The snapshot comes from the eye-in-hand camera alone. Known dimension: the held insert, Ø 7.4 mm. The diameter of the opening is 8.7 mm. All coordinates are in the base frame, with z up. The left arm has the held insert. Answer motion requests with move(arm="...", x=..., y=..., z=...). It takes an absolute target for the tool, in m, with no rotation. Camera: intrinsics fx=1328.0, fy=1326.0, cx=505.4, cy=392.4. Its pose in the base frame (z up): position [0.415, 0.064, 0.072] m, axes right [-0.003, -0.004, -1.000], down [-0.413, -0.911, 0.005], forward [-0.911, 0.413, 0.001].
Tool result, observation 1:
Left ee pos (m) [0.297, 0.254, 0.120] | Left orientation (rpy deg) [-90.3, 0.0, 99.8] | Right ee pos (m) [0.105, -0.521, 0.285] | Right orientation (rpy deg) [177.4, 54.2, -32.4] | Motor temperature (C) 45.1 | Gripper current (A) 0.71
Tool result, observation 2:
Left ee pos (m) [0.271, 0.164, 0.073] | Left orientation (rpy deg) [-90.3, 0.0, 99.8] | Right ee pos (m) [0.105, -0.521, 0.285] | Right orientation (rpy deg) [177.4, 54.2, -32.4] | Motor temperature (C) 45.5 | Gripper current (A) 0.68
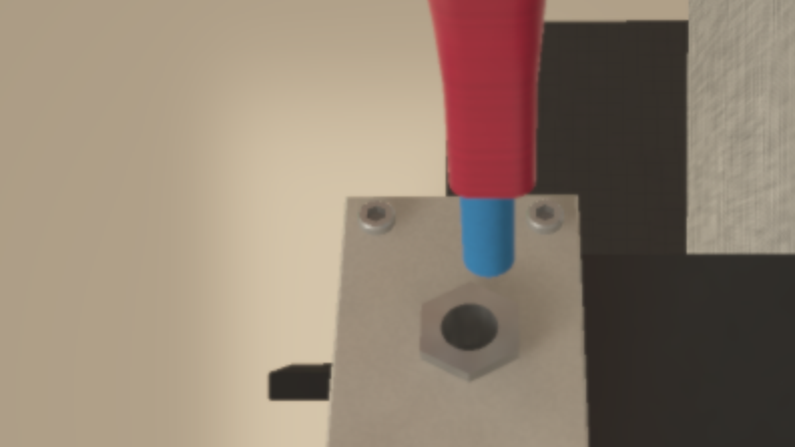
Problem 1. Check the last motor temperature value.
45.5 C

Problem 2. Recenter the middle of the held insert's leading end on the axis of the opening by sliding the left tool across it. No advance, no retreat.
move(arm="left", x=0.271, y=0.161, z=0.076)
